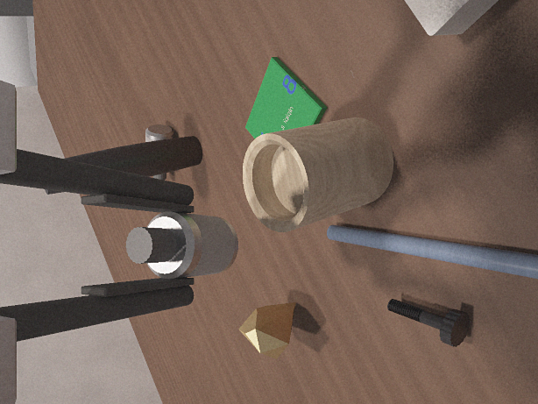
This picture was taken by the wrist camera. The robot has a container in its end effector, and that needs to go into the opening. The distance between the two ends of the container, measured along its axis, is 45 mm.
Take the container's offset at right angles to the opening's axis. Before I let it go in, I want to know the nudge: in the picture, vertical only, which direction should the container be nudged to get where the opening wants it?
Up
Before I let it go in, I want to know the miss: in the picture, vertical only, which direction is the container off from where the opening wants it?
Down
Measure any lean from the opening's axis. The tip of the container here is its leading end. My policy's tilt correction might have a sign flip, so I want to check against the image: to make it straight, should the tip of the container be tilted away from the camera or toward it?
The tip should be tilted toward the camera.
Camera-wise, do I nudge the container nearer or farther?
nearer
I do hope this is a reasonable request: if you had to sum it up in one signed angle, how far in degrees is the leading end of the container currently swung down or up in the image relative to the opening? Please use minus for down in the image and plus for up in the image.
-12°
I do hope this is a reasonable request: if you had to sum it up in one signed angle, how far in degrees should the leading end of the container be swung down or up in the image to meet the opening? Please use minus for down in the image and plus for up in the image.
+12°
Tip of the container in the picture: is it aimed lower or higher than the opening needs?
lower
